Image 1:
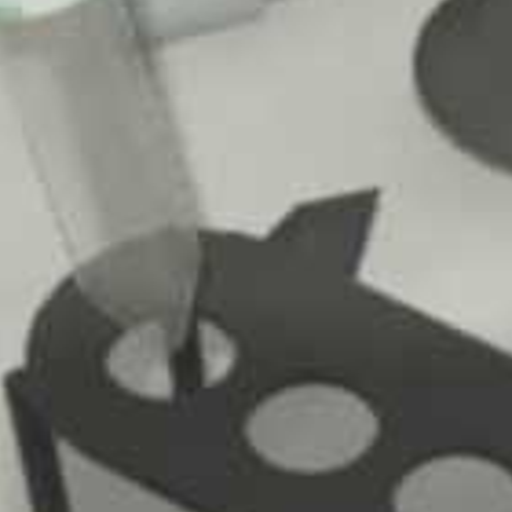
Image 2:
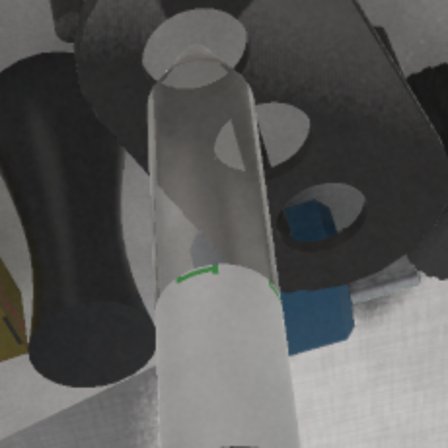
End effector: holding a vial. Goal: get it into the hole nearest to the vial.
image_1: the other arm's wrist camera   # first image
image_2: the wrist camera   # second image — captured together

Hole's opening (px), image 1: (170, 349)
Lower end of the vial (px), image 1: (167, 344)
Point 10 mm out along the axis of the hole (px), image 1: (162, 291)
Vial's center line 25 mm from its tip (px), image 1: (112, 188)
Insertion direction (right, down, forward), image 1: [-0.04, 0.63, 0.78]
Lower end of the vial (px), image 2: (195, 55)
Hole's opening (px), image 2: (196, 55)
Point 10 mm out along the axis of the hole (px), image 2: (208, 101)
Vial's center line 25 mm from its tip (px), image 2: (205, 160)
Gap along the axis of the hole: 0.4 mm
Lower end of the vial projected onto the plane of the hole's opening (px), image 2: (195, 53)
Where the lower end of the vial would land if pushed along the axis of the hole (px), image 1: (167, 347)
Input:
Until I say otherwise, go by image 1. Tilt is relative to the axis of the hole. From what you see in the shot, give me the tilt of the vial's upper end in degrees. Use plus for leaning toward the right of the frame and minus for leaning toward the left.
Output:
-8°
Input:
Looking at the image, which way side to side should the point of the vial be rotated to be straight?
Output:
Left
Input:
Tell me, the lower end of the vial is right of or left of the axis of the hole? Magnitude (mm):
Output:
0.3 mm left
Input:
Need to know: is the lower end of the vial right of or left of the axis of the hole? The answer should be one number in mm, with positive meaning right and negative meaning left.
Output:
-0.3
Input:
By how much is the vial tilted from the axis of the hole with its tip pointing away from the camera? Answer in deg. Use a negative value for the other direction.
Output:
-4
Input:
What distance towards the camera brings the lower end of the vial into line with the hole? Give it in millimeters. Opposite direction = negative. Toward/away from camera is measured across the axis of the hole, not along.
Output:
0.4
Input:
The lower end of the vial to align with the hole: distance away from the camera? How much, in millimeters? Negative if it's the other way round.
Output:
-0.4
